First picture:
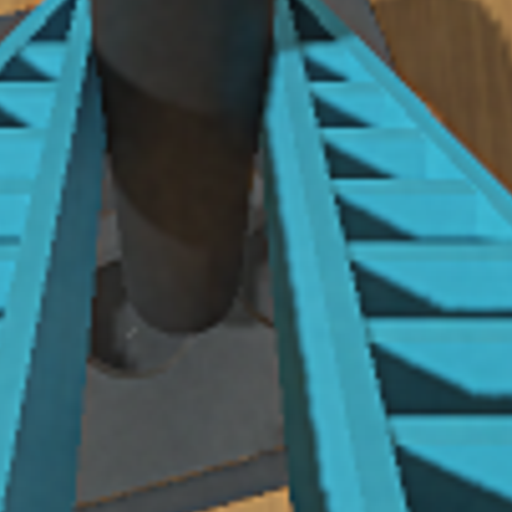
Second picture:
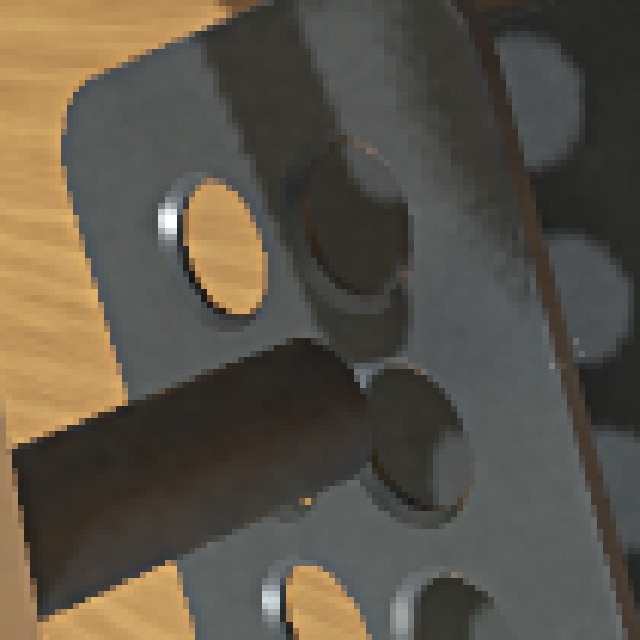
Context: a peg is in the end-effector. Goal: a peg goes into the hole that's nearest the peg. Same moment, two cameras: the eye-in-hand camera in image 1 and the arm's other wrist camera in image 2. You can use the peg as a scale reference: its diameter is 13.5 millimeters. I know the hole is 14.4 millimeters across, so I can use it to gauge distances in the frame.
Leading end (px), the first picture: (182, 277)
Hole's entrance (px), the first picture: (133, 309)
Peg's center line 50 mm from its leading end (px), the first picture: (182, 87)
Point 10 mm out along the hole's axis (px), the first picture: (130, 284)
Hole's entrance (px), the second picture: (402, 443)
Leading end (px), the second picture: (318, 410)
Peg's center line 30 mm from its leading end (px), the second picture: (43, 526)
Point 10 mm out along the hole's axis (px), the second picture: (324, 478)
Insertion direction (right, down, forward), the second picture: [0.81, -0.30, 0.50]
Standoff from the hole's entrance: 9 mm
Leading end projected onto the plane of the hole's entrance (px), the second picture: (389, 380)
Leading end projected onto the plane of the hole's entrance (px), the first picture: (182, 300)
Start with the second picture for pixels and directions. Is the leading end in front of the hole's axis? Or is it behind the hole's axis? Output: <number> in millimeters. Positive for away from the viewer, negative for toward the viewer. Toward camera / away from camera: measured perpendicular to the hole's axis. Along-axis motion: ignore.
-2
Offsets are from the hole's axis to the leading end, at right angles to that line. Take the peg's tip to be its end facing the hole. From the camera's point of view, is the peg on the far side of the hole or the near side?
The near side
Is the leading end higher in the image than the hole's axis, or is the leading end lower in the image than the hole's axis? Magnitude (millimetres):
Higher, 6 mm
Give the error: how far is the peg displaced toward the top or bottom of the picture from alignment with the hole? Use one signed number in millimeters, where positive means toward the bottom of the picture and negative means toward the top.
-6 mm
